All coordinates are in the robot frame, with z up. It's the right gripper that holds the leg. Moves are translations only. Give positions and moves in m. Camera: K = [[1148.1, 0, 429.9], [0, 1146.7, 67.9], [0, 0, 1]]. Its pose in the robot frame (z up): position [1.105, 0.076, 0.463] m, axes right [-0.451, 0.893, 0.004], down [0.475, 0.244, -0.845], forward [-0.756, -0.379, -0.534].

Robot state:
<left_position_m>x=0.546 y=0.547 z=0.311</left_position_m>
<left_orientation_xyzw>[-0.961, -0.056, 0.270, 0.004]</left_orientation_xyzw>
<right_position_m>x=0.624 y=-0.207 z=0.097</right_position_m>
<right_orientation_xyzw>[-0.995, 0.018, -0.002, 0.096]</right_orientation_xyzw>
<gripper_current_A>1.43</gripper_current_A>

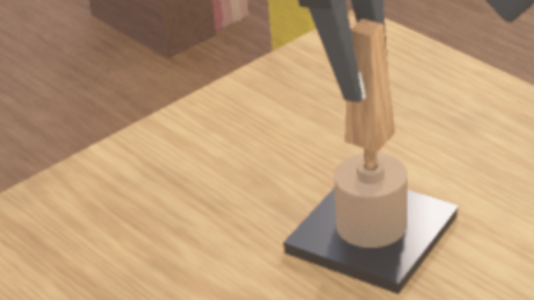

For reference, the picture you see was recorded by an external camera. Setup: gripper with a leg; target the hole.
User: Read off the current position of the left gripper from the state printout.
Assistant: x=0.546 y=0.547 z=0.311
